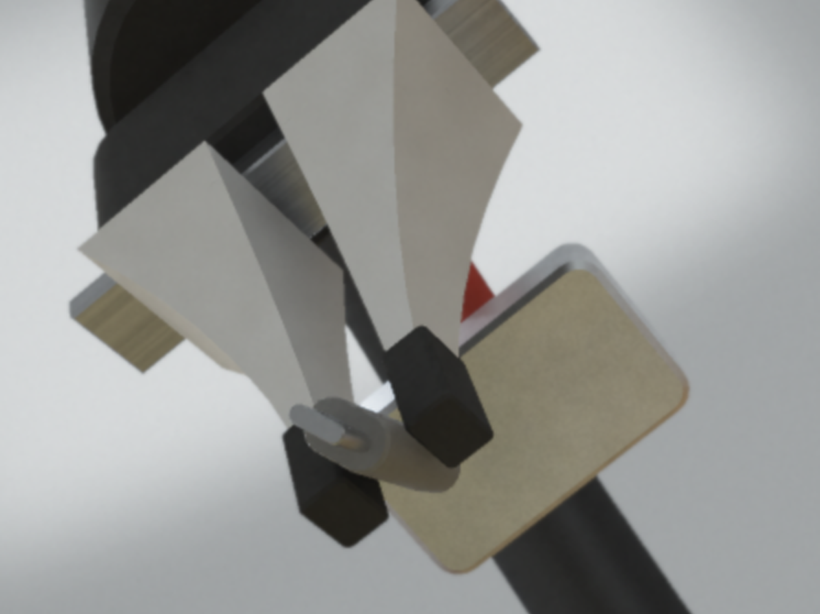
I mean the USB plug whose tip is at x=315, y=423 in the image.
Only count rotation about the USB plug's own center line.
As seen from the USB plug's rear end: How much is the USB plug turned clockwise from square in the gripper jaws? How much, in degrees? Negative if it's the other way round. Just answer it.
28
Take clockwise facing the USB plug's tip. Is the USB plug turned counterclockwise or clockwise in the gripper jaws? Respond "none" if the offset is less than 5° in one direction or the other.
counterclockwise
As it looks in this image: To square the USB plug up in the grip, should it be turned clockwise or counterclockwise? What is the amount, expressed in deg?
clockwise, 28°
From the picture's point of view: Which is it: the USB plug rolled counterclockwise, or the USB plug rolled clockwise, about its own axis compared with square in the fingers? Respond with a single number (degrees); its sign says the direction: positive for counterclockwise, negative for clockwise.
28
